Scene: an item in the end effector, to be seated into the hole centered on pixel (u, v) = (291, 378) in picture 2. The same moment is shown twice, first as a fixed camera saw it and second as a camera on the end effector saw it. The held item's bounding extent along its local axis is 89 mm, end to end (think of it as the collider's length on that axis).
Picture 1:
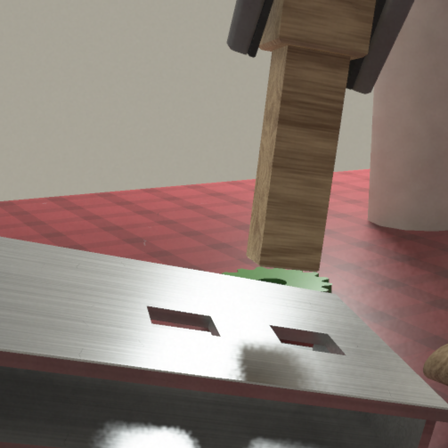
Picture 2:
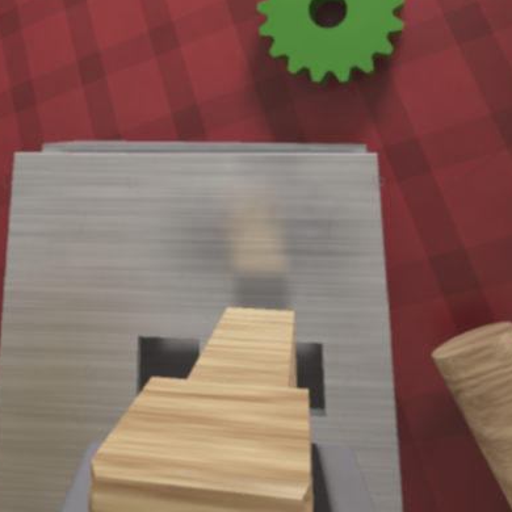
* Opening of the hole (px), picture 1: [306, 339]
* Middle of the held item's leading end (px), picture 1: [281, 264]
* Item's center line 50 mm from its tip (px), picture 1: [304, 95]
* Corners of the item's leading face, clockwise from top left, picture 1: [248, 257], [300, 263], [316, 272], [260, 266]
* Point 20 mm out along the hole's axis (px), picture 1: [322, 275]
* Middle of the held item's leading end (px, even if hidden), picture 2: [261, 346]
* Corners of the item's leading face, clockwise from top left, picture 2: [229, 309], [291, 312], [294, 386], [230, 381]
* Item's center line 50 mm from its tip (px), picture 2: [238, 439]
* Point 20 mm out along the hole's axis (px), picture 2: [295, 417]
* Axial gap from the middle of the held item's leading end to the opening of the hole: 18 mm
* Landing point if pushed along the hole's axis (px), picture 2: [261, 321]
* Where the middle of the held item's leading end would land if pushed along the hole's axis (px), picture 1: [268, 319]
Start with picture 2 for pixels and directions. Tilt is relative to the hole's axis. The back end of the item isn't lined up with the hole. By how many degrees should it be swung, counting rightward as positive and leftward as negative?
+4°
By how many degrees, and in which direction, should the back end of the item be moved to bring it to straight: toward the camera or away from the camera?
6°, away from the camera
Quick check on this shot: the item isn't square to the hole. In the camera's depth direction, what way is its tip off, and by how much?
Away from the camera, 6°
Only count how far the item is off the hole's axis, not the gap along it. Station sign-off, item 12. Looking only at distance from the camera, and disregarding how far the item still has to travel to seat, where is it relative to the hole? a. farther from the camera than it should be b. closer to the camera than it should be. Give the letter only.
b
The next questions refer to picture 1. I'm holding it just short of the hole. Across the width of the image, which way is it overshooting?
To the left.
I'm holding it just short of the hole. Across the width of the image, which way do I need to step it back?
To the right.
